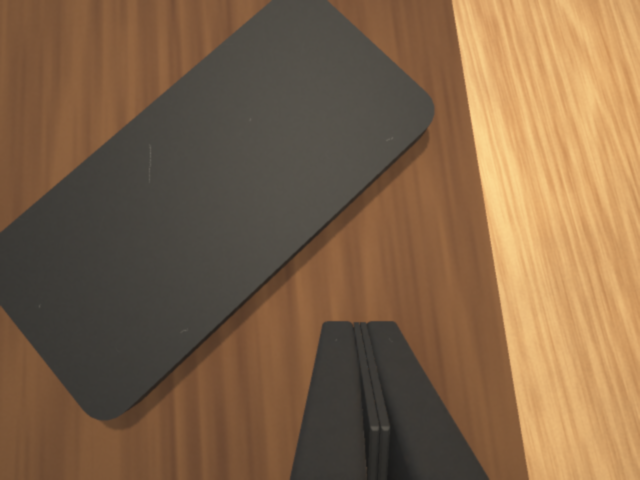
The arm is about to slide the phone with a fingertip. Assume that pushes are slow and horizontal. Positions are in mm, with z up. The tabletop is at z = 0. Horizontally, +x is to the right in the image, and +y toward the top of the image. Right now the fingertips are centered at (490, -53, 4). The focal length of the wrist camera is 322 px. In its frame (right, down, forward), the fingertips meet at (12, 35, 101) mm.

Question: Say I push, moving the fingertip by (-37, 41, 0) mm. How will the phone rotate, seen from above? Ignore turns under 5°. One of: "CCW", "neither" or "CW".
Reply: neither
